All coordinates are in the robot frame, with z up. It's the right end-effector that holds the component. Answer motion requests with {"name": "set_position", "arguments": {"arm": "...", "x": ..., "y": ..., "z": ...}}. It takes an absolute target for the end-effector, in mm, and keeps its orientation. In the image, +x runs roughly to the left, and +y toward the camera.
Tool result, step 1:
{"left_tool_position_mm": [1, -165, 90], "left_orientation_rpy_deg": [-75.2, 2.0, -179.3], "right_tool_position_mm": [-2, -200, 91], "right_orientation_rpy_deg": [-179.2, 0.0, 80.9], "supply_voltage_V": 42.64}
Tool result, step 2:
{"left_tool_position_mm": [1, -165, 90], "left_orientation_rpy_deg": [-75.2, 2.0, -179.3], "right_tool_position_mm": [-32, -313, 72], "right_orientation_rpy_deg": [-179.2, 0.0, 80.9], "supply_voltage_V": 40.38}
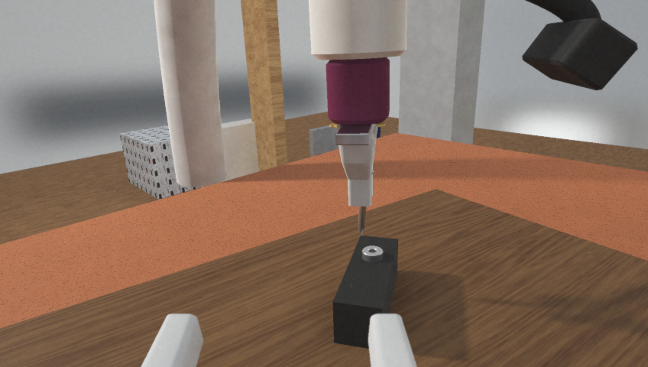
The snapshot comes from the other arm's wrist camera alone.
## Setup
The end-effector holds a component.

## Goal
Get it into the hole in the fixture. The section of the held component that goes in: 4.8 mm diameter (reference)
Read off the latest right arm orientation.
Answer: [-179.2, 0.0, 80.9]

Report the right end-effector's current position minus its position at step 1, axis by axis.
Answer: [-30, -113, -19]

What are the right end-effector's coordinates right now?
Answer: [-32, -313, 72]
